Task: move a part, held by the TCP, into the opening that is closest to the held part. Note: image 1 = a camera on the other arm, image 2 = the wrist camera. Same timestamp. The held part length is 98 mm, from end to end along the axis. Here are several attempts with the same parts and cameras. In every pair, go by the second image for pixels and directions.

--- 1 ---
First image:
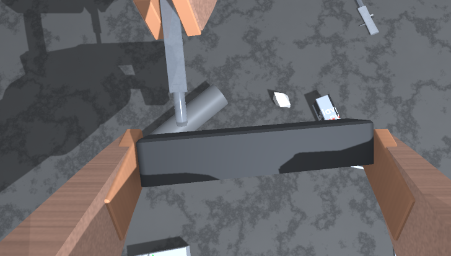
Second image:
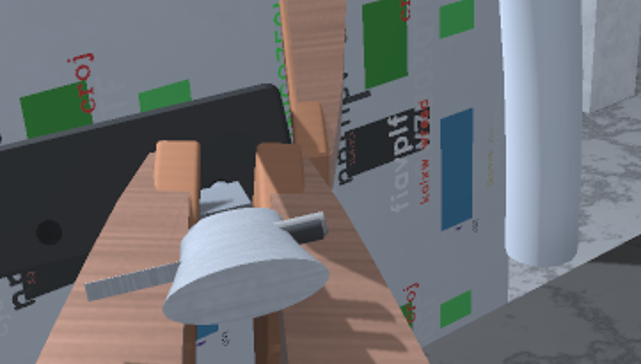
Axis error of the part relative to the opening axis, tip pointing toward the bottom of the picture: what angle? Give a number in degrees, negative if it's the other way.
0
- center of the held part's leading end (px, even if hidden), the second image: (221, 193)
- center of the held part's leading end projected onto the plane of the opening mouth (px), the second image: (220, 192)
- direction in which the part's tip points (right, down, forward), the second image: [-0.01, -0.07, 1.00]

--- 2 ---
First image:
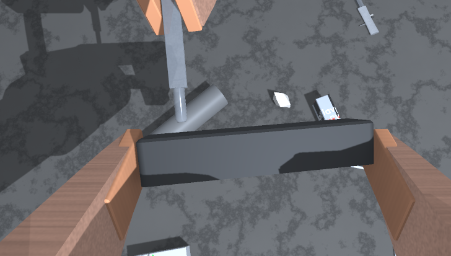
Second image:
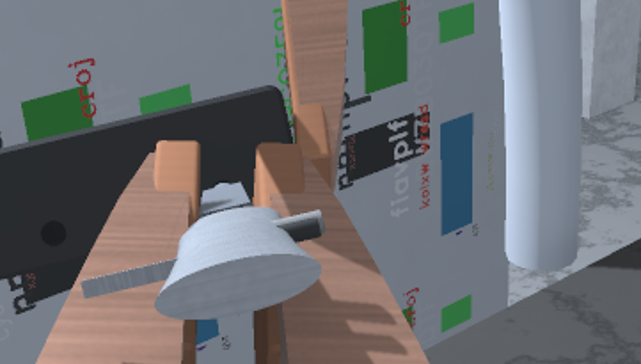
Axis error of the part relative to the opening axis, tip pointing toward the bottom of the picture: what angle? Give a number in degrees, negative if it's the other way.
0
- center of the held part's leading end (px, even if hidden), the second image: (224, 194)
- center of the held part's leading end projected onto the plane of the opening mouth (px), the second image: (223, 193)
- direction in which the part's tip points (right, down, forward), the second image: [0.00, -0.06, 1.00]
